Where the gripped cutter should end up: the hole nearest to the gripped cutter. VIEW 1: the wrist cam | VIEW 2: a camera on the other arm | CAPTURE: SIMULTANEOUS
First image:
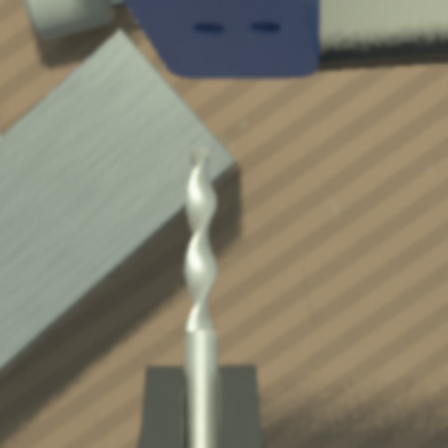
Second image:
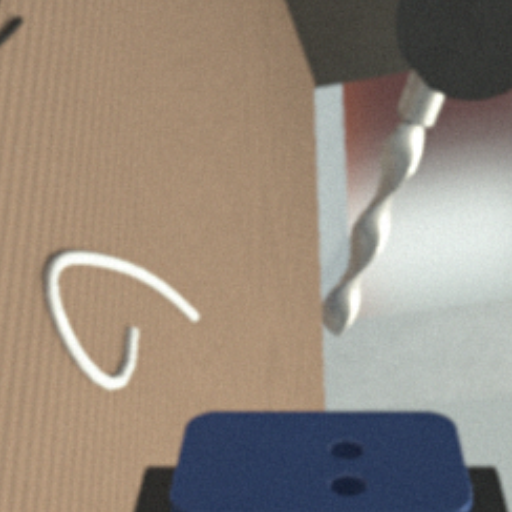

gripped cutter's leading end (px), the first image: (201, 152)
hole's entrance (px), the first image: (208, 29)
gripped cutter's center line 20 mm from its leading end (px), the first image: (201, 273)
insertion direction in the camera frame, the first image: [0.05, -0.98, 0.18]
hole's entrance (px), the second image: (346, 448)
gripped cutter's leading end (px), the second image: (331, 326)
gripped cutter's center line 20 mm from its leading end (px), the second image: (385, 189)
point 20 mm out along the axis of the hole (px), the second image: (348, 314)
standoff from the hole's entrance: 18.0 mm
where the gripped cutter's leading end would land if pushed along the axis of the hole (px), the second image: (331, 446)
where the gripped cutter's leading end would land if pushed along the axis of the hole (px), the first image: (207, 34)

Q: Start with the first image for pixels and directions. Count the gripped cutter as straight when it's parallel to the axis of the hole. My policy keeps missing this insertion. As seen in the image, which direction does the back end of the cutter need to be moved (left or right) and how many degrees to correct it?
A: Left, 3 degrees

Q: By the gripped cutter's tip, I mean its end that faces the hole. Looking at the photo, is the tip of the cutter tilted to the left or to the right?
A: To the left.

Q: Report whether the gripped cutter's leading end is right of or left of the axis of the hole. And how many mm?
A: 0.2 mm left

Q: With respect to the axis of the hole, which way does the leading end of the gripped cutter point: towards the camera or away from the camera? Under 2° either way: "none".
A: away

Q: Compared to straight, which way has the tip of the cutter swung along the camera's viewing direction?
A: Away from the camera

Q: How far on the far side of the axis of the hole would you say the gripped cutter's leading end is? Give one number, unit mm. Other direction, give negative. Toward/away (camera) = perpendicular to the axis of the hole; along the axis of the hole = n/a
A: 2.2

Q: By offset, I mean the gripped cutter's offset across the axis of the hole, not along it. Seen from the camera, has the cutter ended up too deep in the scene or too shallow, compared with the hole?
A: Too deep
